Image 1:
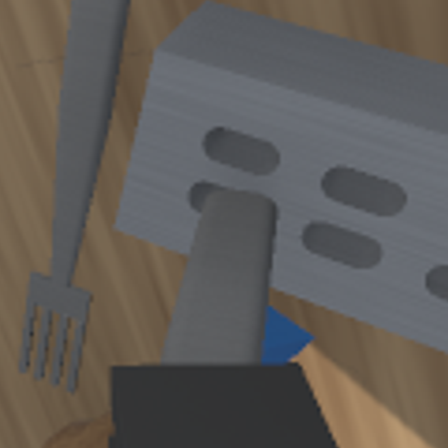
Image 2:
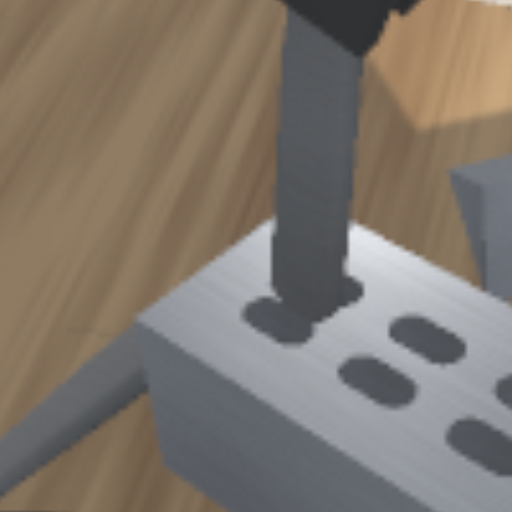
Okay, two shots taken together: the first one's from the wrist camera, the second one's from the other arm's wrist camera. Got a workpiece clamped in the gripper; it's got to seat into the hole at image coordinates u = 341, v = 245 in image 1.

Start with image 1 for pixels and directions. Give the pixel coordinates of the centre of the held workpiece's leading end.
[242, 199]
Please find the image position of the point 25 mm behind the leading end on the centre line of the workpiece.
[229, 261]
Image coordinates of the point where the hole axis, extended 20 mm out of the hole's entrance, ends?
[324, 300]
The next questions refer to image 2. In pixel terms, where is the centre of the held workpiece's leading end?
[305, 309]
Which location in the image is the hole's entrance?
[378, 381]
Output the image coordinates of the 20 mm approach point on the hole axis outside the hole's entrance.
[369, 288]
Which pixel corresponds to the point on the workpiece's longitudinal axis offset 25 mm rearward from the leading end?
[312, 199]
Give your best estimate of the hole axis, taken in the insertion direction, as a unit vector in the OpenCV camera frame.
[0.06, 0.86, 0.50]
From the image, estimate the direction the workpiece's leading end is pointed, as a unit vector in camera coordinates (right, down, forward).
[-0.08, 0.84, 0.53]
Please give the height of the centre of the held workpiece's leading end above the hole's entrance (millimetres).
2 mm
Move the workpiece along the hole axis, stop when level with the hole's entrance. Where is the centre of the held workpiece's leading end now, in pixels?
[306, 317]
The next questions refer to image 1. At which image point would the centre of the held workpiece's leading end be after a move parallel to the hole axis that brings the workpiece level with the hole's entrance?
[244, 195]
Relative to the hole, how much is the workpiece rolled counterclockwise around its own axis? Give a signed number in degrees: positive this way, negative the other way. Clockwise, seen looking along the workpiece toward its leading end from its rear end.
9
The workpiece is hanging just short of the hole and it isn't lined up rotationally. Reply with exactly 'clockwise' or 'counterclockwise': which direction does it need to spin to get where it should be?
clockwise
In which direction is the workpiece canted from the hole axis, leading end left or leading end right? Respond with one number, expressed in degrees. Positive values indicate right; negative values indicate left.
-8
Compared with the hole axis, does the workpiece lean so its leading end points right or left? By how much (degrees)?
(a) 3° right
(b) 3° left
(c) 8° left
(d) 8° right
c
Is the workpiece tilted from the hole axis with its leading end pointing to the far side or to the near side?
far side
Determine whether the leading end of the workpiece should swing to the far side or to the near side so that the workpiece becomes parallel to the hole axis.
near side
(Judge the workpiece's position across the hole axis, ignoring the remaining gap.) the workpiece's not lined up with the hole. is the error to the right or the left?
to the left
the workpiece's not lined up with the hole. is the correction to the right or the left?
to the right
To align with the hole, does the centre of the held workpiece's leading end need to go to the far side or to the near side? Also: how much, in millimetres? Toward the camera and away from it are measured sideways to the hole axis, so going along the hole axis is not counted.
far side, 3 mm
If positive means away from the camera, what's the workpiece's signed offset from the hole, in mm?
-3 mm
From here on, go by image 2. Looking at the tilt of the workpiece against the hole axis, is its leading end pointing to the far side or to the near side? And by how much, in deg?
far side, 3°
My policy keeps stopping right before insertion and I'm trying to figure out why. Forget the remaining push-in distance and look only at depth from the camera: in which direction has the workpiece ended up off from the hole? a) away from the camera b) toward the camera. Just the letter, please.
a
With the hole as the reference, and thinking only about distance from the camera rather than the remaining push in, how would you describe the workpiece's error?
Further from the camera than the target
